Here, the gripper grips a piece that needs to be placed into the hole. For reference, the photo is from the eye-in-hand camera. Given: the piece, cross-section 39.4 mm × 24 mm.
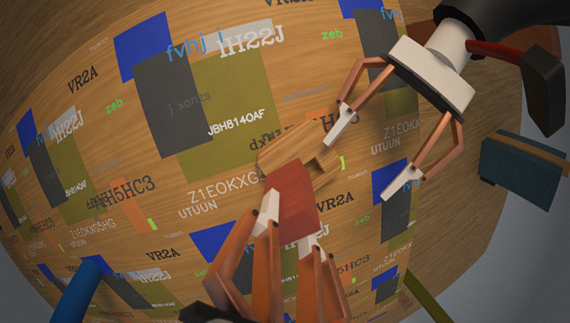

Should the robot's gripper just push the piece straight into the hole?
Not yet. Tilt the piece's tail end 12 deg right and 8 deg up in the image, pivoting on its tip. Shift the piece 23.4 mm right and 7.8 mm down in the image. Then slide it straight in.

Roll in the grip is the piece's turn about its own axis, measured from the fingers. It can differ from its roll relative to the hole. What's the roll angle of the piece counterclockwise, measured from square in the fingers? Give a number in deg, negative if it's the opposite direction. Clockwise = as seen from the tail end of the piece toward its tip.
-17

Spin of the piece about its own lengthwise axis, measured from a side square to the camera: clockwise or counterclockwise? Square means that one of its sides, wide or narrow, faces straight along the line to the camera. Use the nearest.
counterclockwise

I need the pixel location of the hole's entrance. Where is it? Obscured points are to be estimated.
[305, 175]

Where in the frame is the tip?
[288, 175]

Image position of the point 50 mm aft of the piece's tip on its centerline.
[289, 205]

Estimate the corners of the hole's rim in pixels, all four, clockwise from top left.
[285, 178], [315, 157], [324, 173], [296, 193]

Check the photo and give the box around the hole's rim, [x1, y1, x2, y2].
[285, 157, 324, 193]

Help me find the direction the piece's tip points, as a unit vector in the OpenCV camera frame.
[0.00, -0.45, 0.89]

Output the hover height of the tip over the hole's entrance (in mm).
12.2 mm

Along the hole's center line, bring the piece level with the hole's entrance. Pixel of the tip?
[285, 171]

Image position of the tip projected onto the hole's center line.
[309, 180]

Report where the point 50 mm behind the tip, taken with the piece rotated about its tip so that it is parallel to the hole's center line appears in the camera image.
[301, 198]
